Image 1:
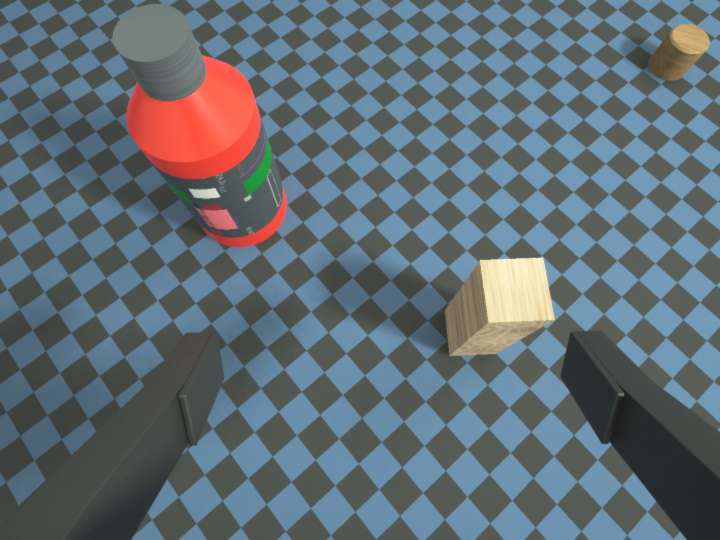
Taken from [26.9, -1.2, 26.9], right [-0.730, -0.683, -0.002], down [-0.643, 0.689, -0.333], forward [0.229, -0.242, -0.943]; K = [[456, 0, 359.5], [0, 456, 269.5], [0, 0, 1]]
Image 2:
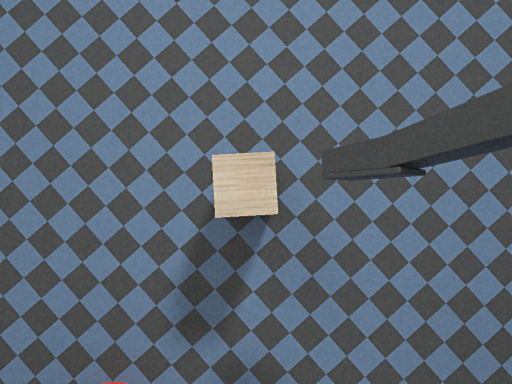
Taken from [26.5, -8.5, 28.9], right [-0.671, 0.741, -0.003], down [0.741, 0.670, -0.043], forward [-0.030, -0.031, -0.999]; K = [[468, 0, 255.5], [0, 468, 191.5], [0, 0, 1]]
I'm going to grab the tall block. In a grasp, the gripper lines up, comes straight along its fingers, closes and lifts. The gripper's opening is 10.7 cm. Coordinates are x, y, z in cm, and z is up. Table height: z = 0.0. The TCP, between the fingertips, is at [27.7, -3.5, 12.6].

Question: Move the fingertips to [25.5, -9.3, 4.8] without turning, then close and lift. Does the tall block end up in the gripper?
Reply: Yes.

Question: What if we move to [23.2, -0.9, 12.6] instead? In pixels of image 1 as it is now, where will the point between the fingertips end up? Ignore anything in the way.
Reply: [453, 538]

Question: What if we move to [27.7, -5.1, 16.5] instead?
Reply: [448, 279]

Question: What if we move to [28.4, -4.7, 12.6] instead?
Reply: [402, 314]

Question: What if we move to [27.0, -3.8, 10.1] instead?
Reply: [408, 374]

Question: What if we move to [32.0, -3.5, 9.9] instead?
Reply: [306, 290]

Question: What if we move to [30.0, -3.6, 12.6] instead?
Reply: [341, 304]

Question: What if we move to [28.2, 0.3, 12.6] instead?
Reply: [292, 440]
